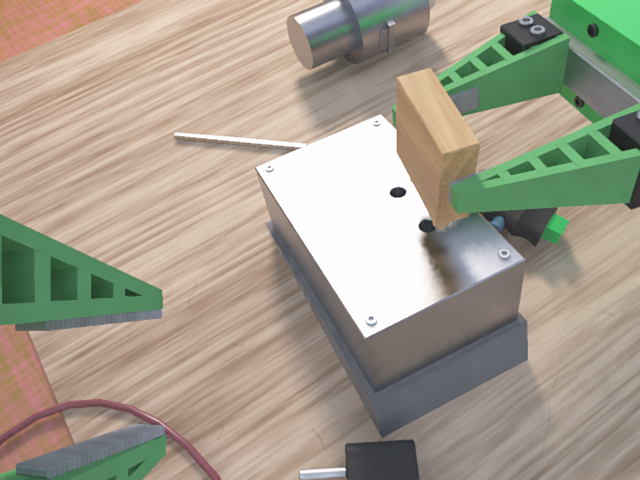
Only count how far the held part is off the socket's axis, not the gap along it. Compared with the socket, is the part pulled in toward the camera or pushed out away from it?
Pulled in
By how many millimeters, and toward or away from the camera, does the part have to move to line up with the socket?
6 mm away from the camera.
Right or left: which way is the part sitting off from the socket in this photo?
right
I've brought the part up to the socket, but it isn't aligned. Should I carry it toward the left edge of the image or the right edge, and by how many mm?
The left edge, 6 mm
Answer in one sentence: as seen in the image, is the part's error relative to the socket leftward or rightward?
Its error is rightward.
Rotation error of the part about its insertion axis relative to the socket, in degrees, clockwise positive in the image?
+9
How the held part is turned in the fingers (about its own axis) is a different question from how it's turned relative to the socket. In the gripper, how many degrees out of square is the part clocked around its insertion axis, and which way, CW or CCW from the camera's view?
2° CW
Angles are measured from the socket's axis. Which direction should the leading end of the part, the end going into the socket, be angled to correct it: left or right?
right
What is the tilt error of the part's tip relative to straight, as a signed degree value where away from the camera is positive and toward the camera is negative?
+7°
